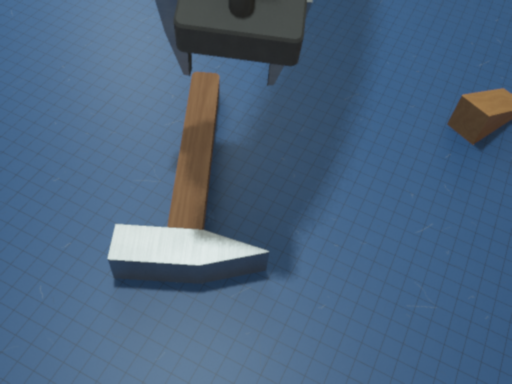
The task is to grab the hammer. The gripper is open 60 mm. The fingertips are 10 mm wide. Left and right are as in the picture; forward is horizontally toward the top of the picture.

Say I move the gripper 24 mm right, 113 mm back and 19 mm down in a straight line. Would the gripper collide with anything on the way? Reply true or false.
false
